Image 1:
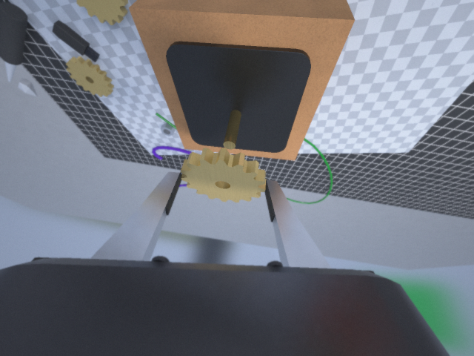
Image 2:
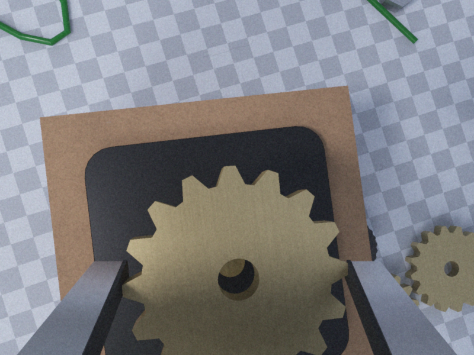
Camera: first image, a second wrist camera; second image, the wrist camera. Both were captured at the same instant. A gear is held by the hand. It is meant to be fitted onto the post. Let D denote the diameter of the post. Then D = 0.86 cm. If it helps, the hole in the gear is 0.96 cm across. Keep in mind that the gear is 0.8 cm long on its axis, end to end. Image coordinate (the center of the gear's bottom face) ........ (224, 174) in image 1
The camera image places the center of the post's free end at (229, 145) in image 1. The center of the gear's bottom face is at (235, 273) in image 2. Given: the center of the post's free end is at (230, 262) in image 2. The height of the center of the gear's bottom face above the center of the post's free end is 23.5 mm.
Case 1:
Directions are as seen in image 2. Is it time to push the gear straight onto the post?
No. Shift the gear 0.10 cm right and 0.05 cm down in the image. Then slide it straight on.
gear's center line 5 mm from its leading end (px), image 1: (223, 181)
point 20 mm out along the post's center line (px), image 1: (224, 169)
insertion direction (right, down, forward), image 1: [0.13, -0.85, 0.51]
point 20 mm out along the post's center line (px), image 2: (237, 273)
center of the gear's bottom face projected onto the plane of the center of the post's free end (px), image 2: (227, 260)
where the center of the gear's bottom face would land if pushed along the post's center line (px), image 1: (230, 146)
